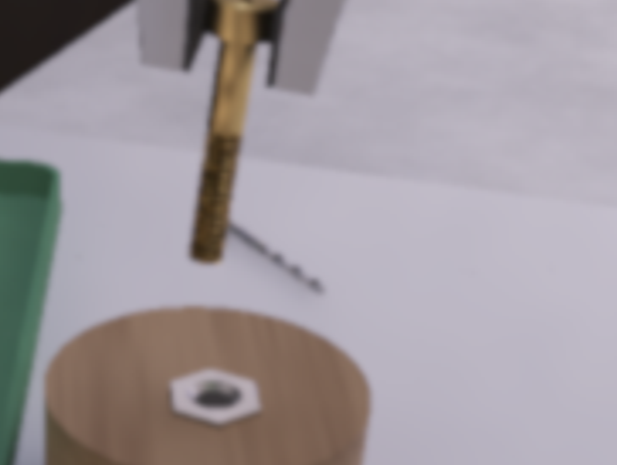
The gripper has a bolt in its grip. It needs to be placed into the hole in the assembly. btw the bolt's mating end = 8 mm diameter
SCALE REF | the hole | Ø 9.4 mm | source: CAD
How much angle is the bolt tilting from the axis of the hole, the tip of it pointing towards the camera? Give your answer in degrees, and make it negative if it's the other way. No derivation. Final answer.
+7
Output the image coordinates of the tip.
(204, 258)
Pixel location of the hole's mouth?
(214, 394)
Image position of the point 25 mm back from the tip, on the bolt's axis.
(222, 143)
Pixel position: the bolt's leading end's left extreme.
(187, 256)
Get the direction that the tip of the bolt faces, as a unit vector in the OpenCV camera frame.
[-0.12, 0.85, 0.52]
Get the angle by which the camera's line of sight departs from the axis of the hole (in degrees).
58
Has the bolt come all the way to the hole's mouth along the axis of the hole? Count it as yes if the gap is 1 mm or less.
No
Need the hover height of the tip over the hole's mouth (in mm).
35.1
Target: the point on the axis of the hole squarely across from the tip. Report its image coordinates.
(224, 255)
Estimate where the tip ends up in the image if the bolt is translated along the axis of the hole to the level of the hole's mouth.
(196, 398)
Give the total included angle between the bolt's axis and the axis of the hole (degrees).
8
